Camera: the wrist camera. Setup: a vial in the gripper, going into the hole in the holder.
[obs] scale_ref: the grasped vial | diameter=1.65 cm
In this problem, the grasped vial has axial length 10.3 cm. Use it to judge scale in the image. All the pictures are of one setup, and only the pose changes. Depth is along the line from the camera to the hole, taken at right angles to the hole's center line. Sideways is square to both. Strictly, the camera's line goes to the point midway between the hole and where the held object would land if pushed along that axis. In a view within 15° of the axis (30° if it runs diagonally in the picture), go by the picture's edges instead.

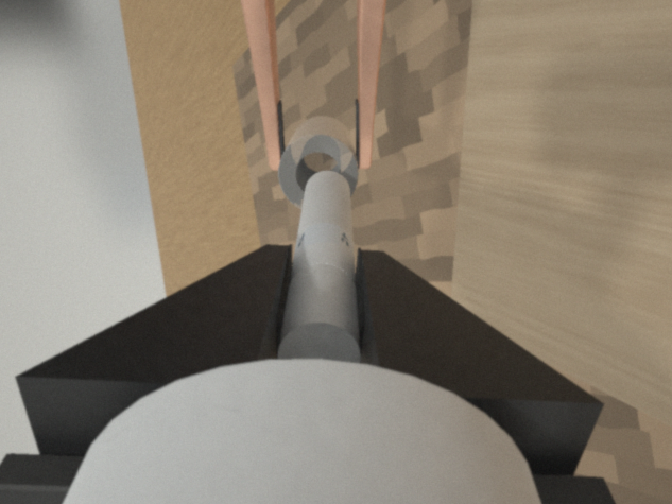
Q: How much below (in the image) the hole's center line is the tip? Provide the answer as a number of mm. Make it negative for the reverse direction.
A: 4.8

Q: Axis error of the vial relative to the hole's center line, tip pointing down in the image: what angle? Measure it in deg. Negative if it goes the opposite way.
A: -5
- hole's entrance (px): (318, 174)

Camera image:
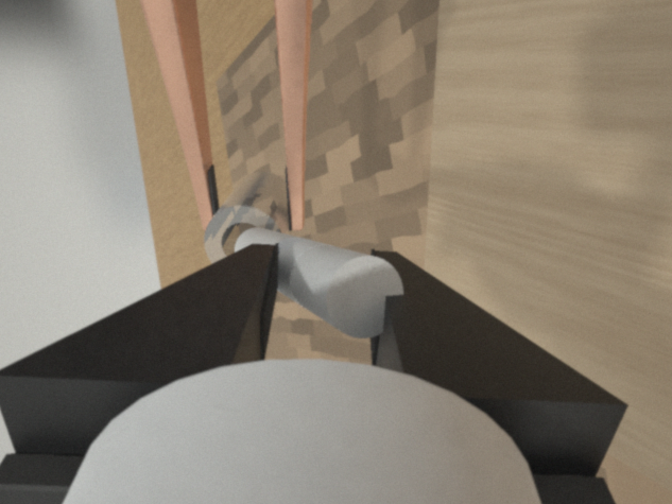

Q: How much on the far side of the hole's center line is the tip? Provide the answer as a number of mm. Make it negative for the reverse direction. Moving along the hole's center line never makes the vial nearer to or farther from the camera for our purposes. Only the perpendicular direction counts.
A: -3.0

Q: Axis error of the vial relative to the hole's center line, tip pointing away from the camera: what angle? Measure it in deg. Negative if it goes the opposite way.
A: 21
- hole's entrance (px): (243, 243)

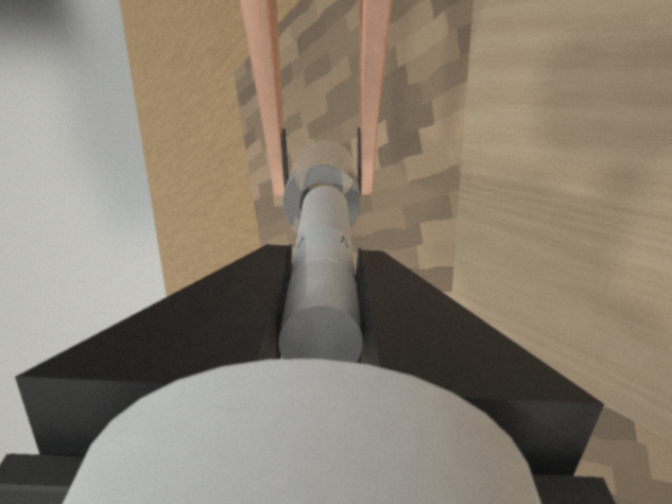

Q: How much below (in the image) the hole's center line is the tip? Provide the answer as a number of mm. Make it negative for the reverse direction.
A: -1.1

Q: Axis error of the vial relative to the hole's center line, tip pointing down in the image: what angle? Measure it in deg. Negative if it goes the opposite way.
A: 0
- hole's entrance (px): (321, 203)

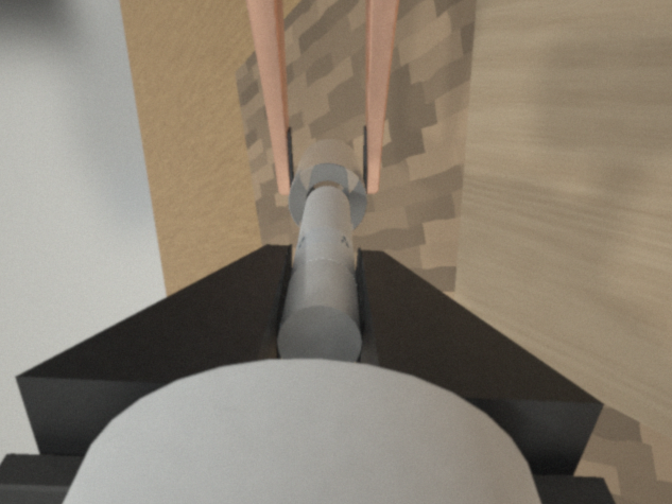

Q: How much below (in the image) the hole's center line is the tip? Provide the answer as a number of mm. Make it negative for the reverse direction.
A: 0.0

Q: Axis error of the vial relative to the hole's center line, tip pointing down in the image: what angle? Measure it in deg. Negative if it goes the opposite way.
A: 0
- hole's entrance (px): (327, 202)

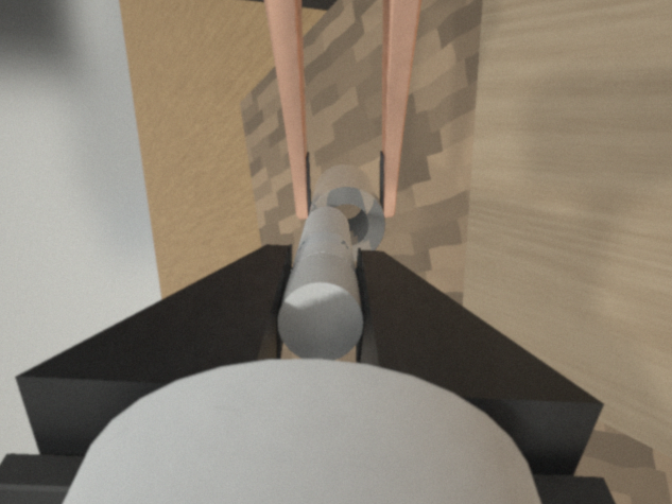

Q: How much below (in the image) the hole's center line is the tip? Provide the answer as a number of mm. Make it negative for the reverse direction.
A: -1.1

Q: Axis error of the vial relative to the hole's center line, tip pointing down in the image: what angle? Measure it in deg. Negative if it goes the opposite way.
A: 4
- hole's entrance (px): (346, 225)

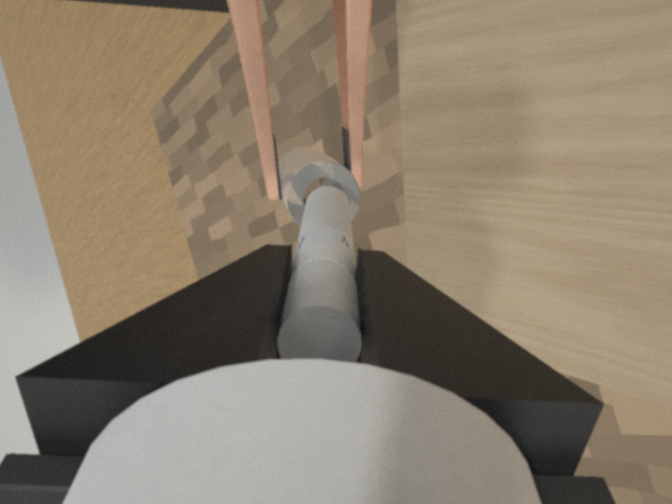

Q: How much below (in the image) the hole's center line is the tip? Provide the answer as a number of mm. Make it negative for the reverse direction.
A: -0.2

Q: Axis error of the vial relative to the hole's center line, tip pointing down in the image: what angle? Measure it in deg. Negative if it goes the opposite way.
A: -4
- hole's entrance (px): (323, 198)

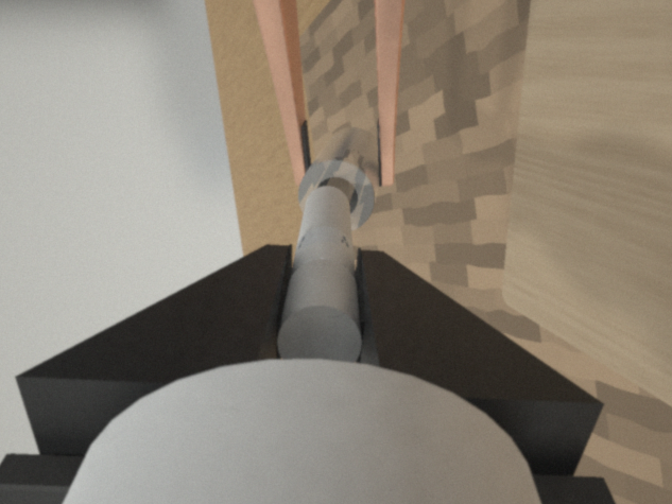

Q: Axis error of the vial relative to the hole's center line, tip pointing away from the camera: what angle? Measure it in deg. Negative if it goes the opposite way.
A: 7
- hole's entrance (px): (336, 198)

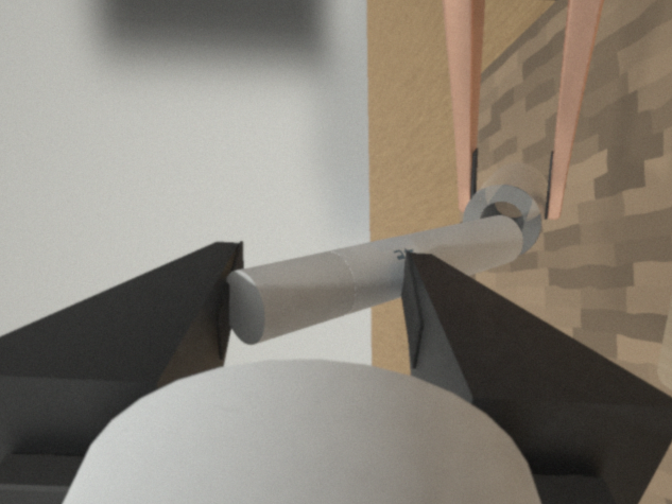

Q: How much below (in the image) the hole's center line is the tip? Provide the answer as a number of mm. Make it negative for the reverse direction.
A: -2.0

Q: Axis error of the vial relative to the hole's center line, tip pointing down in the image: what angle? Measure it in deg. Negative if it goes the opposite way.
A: 3
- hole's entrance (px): (501, 222)
